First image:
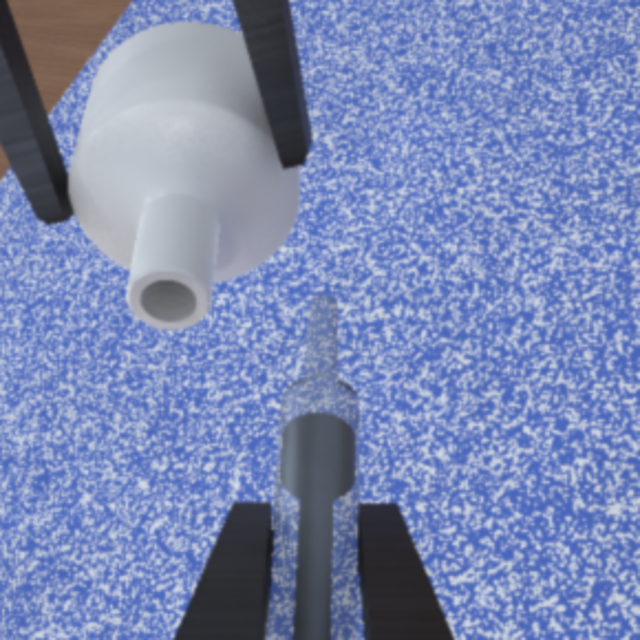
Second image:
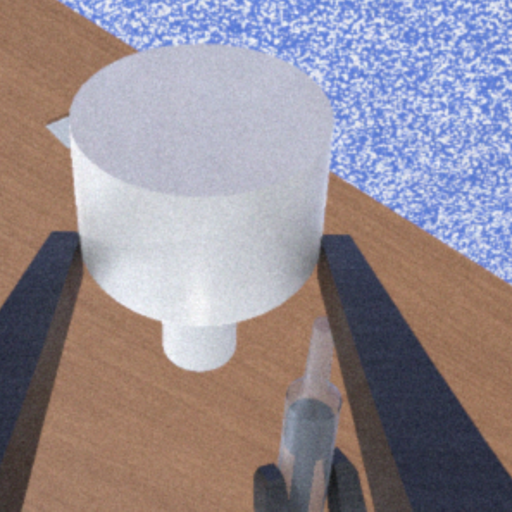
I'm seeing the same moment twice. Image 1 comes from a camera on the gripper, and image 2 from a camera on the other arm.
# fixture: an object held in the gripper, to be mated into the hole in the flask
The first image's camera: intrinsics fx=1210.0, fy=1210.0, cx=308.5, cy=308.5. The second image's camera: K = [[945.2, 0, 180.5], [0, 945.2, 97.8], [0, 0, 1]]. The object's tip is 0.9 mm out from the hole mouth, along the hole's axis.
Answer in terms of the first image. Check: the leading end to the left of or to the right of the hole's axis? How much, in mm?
20 mm right
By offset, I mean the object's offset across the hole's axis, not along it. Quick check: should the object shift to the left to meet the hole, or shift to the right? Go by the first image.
It should shift to the left.
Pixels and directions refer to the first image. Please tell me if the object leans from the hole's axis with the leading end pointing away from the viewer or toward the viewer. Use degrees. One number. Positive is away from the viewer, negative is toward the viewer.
-0.2
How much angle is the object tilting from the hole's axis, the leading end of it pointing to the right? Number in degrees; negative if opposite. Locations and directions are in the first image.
+1.2
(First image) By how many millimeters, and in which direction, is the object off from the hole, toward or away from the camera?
3 mm toward the camera
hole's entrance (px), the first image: (168, 301)
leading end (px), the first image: (324, 303)
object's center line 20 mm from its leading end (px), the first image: (319, 418)
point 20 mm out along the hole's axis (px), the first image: (151, 415)
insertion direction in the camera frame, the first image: [0.01, -0.67, 0.74]
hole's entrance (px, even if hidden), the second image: (199, 343)
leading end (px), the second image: (324, 324)
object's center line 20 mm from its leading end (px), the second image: (312, 407)
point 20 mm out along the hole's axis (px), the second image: (198, 427)
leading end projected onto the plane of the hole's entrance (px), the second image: (324, 320)
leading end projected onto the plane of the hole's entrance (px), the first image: (324, 298)
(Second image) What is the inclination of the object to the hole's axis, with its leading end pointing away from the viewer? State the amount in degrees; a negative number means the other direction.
+0.4
